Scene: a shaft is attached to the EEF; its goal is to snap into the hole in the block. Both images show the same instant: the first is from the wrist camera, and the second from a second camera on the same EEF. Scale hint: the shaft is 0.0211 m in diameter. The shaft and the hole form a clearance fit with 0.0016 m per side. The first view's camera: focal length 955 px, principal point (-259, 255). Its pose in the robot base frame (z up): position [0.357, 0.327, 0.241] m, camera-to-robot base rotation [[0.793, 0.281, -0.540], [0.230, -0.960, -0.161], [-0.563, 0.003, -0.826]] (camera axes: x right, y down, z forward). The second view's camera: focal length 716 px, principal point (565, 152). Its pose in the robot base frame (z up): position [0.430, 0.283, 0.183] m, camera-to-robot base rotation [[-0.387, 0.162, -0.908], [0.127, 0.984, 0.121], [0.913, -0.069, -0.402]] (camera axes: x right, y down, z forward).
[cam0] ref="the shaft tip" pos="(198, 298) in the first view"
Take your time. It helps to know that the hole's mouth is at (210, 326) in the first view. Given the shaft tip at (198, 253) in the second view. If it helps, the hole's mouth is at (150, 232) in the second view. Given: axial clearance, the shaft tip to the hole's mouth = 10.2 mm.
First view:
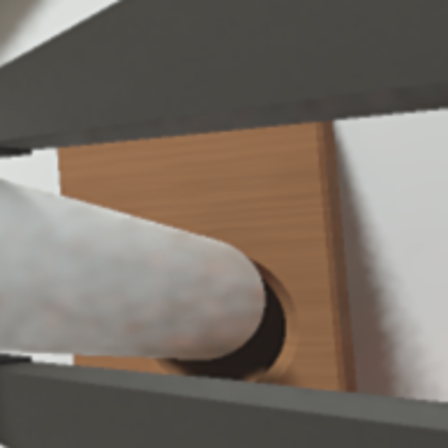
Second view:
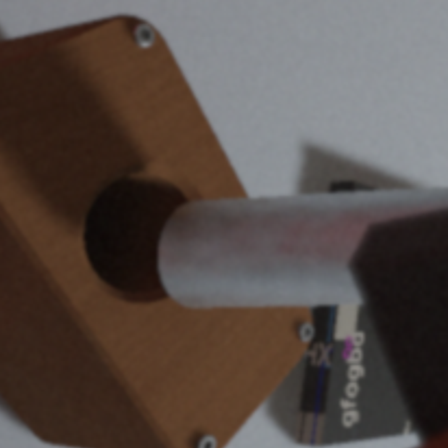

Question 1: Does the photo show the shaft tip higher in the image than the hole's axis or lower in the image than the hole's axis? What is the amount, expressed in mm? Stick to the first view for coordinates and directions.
Higher, 5.4 mm
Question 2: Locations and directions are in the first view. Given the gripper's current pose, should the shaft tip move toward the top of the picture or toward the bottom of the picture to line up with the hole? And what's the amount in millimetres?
Down, 5.4 mm
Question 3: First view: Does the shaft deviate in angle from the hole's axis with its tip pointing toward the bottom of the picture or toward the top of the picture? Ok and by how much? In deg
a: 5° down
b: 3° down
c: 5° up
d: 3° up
a
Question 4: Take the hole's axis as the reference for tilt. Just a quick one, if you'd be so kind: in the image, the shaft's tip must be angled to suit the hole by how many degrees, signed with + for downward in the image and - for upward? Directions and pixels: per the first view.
-5°
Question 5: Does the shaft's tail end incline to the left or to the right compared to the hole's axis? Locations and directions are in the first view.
Left
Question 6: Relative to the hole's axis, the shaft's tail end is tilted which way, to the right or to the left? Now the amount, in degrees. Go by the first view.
Left, 11°
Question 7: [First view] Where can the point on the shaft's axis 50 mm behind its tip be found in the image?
(66, 277)
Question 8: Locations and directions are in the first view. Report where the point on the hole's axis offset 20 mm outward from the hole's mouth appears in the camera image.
(191, 333)
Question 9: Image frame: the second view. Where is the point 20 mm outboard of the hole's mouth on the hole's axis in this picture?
(221, 230)
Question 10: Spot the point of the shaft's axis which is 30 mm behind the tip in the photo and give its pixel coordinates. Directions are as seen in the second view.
(335, 248)
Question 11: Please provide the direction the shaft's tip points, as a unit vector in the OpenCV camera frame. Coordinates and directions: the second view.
[-0.98, 0.06, 0.21]
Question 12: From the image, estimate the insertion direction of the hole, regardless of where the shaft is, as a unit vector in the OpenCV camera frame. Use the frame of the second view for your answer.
[-0.91, 0.07, 0.40]
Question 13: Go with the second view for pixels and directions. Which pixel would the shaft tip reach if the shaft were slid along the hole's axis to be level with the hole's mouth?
(163, 254)
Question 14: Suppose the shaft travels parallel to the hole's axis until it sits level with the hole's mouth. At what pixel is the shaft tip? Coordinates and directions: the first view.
(207, 296)
